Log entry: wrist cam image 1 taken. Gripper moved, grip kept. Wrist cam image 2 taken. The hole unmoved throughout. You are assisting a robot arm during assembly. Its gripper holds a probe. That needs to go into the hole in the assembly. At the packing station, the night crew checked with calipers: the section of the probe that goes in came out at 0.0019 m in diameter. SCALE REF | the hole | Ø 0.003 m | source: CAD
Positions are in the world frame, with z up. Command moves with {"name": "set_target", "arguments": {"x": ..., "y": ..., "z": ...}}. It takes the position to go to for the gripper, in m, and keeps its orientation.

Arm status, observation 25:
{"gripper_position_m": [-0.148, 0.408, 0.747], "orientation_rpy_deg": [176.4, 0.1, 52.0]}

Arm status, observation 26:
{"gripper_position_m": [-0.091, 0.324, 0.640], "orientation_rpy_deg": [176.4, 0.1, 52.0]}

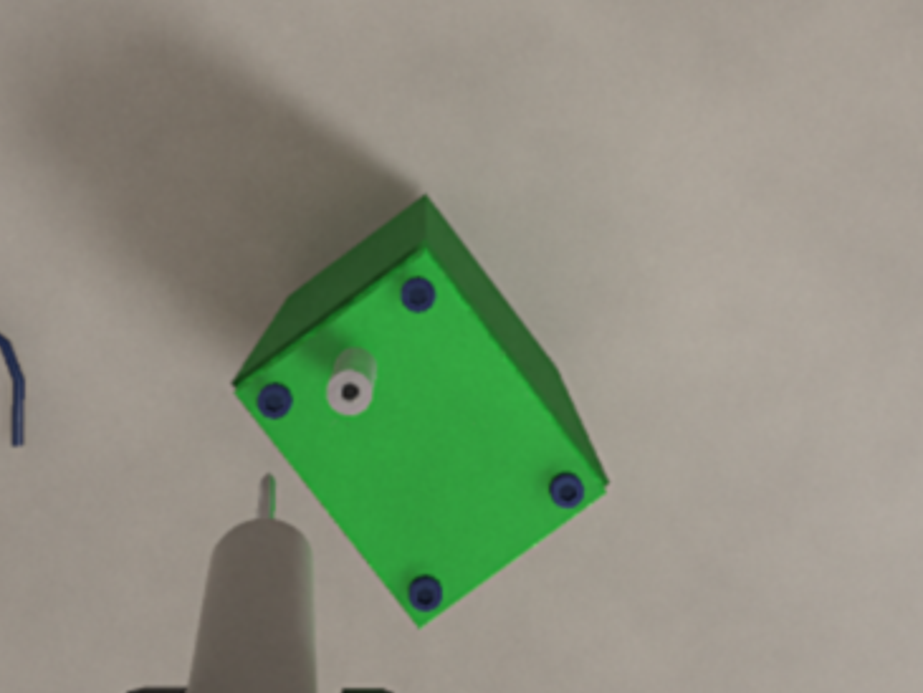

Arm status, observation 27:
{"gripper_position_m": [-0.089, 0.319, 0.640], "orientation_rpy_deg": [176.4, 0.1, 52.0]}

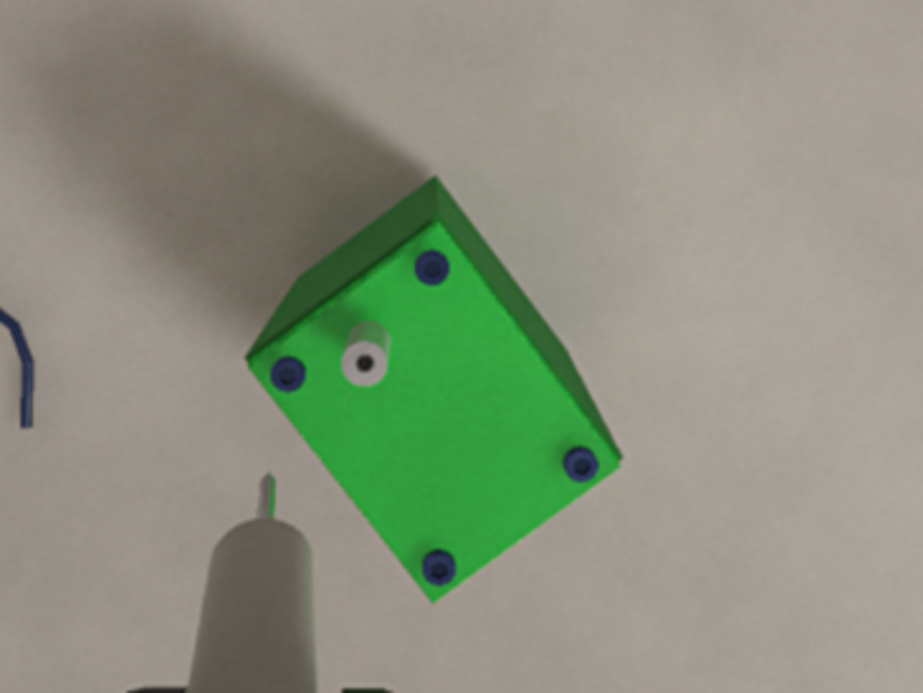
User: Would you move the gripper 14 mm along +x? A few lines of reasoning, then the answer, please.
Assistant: Now at [-0.089, 0.319, 0.640]
Move by [0.014, 0.000, 0.000]
x: -0.089 + 0.014 = -0.075
y: 0.319 + 0.000 = 0.319
z: 0.640 + 0.000 = 0.640
Answer: {"name": "set_target", "arguments": {"x": -0.075, "y": 0.319, "z": 0.640}}
